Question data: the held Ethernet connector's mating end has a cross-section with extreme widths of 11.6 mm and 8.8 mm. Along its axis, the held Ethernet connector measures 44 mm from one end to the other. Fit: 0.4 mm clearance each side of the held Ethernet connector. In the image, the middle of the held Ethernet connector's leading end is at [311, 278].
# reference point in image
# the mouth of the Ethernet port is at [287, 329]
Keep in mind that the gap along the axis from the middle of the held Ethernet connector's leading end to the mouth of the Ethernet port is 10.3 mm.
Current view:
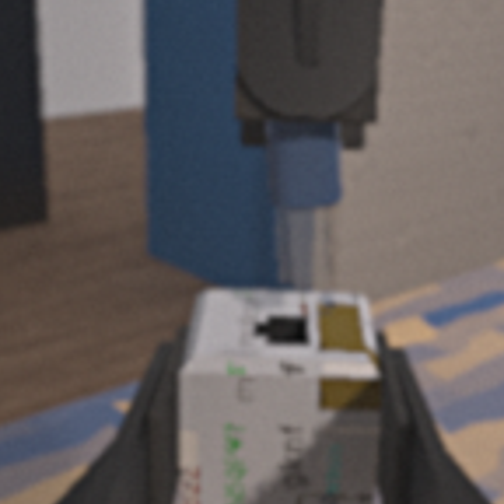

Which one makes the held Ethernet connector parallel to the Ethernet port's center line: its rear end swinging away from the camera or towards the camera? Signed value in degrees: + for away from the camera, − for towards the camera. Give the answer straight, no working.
-1
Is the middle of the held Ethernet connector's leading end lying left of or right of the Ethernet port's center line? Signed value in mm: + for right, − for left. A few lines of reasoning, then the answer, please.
Leading end at [311, 278], Ethernet port at [287, 329]
Gap along the axis ≈ 10.3 mm
Pushed straight in, it lands at [309, 330]
Its miss has a component of 21.9 px right
Scale that way ≈ 5.45 px/mm
Offset = 21.9 / 5.45 = 4.0 mm
=> 4.0
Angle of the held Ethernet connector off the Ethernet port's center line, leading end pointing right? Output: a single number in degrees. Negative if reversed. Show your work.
Leading end at [311, 278]
20 mm back along its center line: [305, 170]
If it were straight, that would be at [314, 171]
The difference has a component of 9.7 px left
At about 5.75 px/mm, that's 9.7 / 5.75 = 1.7 mm
Its rear end leans asin(1.7 / 20) = 5° that way, so its leading end points right
=> 5
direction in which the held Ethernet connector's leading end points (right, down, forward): [0.07, 0.96, 0.28]
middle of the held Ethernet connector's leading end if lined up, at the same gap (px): [288, 277]
